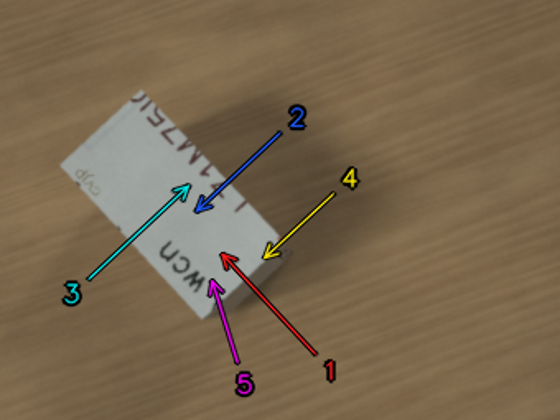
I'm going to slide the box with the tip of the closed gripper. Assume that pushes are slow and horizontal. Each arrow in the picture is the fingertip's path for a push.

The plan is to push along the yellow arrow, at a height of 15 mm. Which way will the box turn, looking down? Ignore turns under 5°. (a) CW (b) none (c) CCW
a
